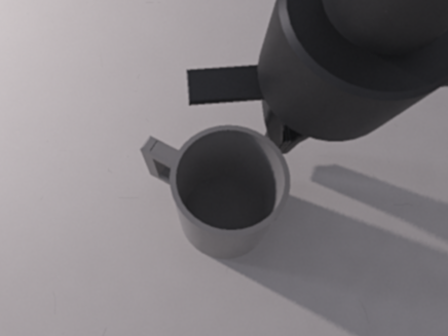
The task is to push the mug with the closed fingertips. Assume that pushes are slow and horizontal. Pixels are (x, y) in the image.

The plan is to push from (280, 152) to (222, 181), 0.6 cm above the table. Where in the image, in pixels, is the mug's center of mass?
(218, 196)

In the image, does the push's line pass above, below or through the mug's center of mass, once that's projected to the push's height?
Above it

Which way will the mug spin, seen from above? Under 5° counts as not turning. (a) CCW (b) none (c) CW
a
